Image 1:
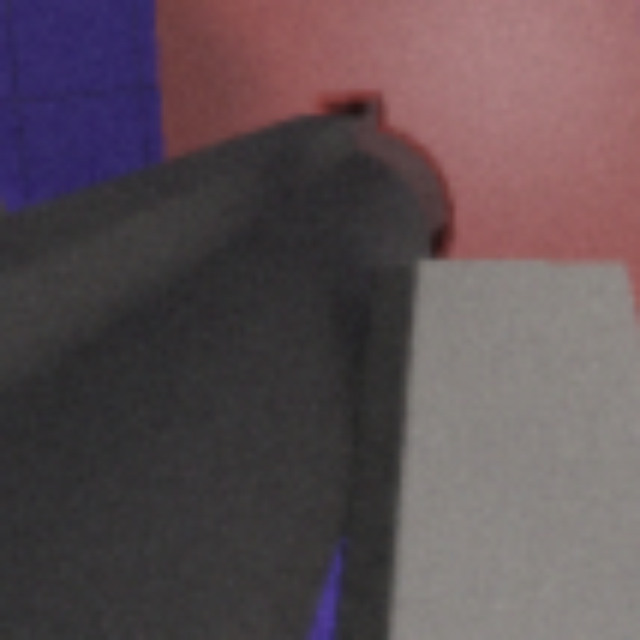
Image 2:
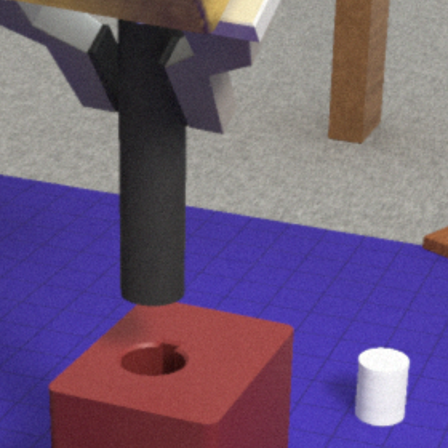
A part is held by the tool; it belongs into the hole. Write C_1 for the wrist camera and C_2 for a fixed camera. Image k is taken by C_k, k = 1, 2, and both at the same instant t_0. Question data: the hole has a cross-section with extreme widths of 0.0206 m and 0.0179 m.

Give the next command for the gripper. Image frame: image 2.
Turn the part 4 degrees counterclockwise, as seen from its rear end. Then guide it straight in.
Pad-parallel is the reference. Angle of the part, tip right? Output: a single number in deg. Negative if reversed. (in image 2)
0
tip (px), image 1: [330, 248]
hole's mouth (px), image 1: [356, 219]
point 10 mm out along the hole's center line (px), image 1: [344, 232]
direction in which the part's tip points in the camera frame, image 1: [0.03, 0.00, 1.00]
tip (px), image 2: [152, 292]
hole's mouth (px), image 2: [153, 358]
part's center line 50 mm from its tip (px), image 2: [152, 115]
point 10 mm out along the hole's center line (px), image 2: [153, 326]
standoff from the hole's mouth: 20.3 mm
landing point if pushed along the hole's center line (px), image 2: [152, 358]
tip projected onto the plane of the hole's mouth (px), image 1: [355, 219]
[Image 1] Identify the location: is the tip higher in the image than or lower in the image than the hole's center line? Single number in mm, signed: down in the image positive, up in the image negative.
0.0
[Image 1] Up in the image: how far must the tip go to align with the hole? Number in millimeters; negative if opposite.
0.0
